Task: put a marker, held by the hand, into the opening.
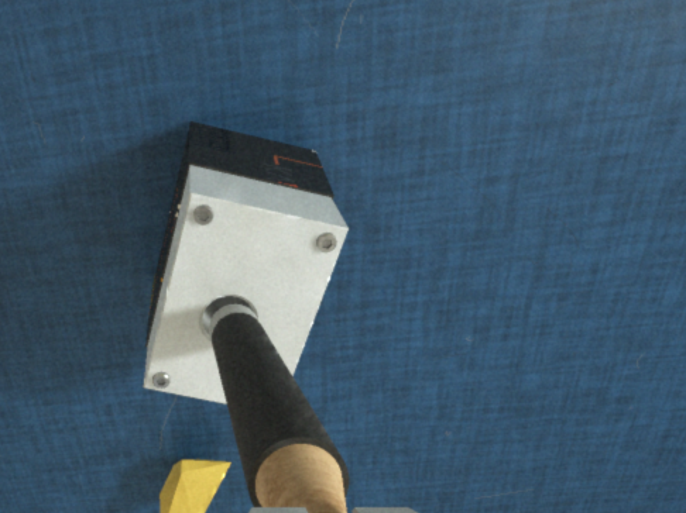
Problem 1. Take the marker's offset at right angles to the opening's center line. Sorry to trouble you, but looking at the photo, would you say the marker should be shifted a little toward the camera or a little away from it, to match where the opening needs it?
away

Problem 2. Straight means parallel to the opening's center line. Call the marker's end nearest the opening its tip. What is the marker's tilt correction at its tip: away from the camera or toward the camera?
The tip needs 15.5° toward the camera.

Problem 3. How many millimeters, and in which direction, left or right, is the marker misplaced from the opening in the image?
1 mm, right

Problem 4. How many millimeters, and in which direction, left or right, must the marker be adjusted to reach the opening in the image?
1 mm, left

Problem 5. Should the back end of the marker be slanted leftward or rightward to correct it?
It should be slanted leftward.

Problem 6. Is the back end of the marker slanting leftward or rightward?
It slants rightward.

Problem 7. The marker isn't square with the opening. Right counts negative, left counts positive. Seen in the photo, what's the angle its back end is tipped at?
-3.6°
